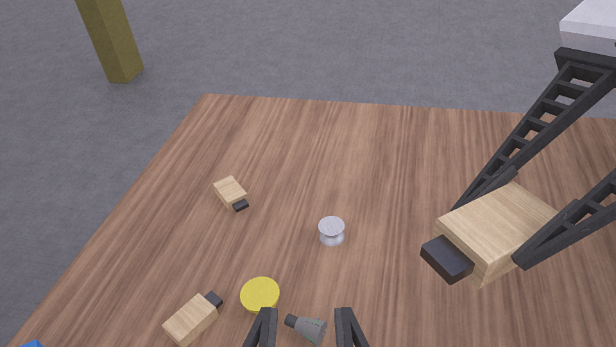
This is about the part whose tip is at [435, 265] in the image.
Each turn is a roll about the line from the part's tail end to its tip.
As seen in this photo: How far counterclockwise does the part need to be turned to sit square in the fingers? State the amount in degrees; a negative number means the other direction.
+12
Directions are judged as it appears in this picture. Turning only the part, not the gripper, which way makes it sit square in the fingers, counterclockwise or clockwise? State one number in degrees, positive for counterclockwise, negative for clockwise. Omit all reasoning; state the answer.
+12
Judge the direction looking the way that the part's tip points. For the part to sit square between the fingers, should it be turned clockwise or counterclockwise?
Clockwise
